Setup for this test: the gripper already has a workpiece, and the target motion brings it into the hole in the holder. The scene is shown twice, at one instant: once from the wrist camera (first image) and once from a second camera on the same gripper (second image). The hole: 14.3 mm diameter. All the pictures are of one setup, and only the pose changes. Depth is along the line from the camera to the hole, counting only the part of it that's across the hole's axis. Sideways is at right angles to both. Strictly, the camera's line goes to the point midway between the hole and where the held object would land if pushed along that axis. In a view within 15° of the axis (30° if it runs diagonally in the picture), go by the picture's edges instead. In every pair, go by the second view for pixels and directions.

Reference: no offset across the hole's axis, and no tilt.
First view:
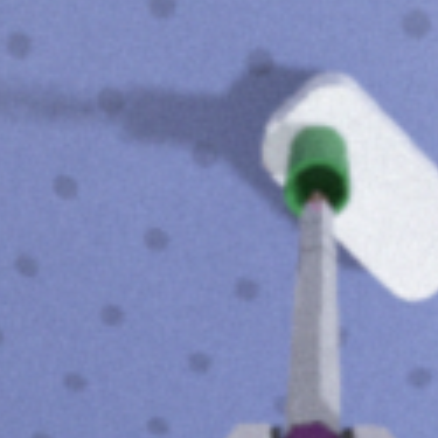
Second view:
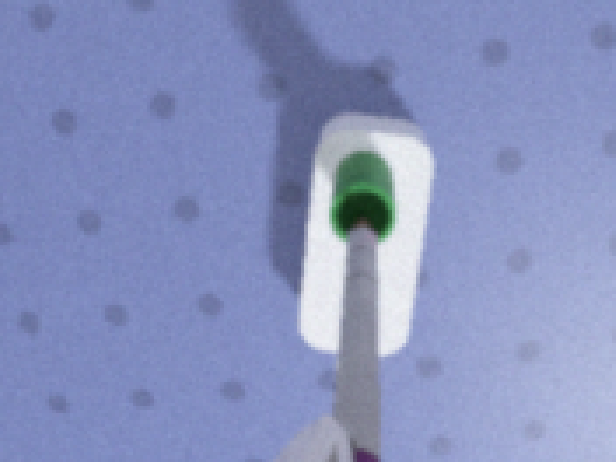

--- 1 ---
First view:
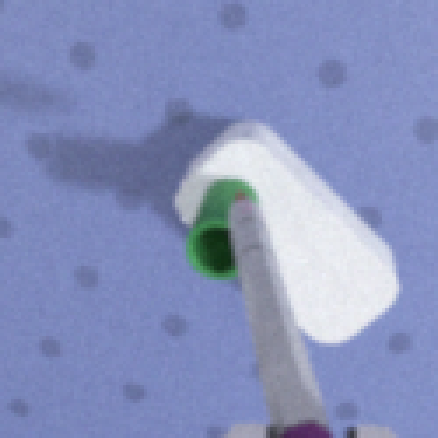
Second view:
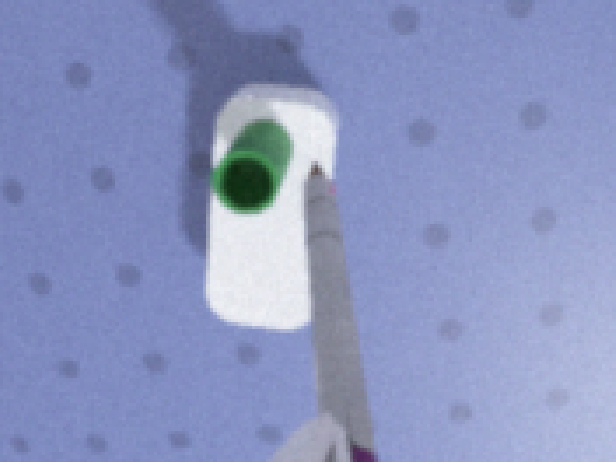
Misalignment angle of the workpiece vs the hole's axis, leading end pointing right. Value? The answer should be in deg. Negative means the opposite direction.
-10
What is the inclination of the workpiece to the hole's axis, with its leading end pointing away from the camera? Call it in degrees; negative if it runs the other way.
-4
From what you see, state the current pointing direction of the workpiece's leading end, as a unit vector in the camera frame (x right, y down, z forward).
[-0.10, -0.37, 0.92]
